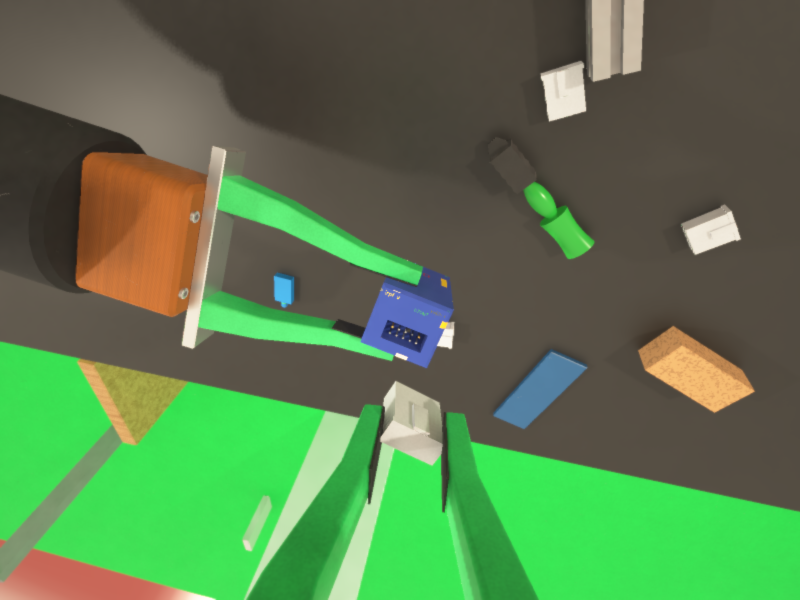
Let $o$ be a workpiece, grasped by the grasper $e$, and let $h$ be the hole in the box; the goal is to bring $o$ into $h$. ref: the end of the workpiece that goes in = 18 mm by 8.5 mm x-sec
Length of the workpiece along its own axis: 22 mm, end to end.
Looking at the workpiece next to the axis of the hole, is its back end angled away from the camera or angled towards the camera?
Away
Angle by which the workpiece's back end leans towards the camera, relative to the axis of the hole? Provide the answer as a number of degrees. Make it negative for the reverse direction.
-4
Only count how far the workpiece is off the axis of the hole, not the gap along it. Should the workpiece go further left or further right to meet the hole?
left
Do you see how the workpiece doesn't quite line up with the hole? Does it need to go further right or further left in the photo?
It needs to go further left.
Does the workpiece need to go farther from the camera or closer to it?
Closer to the camera, by 10.7 mm.
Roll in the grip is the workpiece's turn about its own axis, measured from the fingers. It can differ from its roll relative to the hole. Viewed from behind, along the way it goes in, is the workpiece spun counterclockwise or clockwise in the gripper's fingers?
clockwise
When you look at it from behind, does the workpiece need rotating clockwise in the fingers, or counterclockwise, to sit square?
counterclockwise
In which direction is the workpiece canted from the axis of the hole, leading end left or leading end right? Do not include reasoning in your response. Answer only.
Left
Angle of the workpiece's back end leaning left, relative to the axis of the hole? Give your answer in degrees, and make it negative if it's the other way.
-5
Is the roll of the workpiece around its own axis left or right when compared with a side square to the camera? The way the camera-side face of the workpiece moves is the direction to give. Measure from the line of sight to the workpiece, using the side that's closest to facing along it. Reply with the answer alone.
Right
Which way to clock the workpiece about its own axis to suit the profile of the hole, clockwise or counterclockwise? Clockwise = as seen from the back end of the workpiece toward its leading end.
Counterclockwise
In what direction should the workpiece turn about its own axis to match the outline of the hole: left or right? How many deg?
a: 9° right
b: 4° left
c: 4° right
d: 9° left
d
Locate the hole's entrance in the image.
(404, 336)
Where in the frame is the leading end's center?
(411, 400)
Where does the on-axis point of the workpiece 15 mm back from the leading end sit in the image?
(412, 427)
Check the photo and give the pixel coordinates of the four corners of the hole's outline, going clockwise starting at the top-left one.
(387, 319), (428, 335), (420, 353), (380, 337)
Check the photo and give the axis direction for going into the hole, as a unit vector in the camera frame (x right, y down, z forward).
[0.08, -0.31, 0.95]
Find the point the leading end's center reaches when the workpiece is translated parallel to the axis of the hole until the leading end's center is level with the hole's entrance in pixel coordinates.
(415, 361)
